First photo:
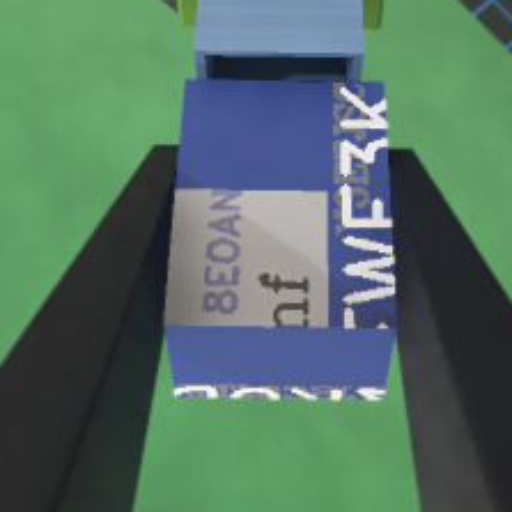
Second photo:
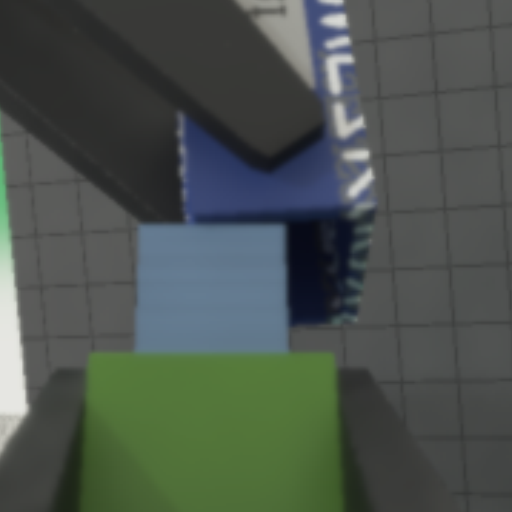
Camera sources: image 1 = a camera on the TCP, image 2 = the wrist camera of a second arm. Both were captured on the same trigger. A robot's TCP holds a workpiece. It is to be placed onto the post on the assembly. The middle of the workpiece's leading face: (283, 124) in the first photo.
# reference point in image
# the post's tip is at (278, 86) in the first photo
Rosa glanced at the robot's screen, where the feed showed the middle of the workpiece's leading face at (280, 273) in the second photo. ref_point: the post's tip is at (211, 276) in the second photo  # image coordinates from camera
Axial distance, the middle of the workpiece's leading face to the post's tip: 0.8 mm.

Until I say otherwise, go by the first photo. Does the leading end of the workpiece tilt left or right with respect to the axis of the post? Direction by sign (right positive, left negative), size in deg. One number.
0
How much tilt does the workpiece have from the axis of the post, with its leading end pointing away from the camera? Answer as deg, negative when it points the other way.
+4
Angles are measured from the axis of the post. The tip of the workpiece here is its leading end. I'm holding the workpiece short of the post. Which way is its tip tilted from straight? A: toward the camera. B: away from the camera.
B
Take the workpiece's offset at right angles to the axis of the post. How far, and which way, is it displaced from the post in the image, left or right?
0.7 mm right
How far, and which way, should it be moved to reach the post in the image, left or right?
0.7 mm left
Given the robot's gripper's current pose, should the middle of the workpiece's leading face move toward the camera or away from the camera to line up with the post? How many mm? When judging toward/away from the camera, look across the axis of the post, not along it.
toward, 7.3 mm
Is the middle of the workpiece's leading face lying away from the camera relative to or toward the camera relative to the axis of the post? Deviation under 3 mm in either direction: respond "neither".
away
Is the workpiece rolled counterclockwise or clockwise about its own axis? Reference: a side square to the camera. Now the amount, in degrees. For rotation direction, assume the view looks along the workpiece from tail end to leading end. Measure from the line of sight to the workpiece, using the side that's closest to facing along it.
0 deg
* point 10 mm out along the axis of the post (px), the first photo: (277, 159)
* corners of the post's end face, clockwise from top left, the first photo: (194, 50), (363, 53), (356, 119), (200, 117)
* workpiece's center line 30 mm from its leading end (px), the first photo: (280, 349)
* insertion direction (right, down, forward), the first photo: [0.01, -0.82, 0.57]
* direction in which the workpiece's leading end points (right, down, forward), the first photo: [0.01, -0.78, 0.62]
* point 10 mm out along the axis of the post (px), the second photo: (211, 200)
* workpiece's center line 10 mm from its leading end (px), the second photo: (271, 198)
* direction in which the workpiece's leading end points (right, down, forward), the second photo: [0.07, 0.84, -0.54]
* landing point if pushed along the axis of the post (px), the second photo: (280, 280)
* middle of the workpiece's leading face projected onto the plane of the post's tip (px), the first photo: (283, 118)
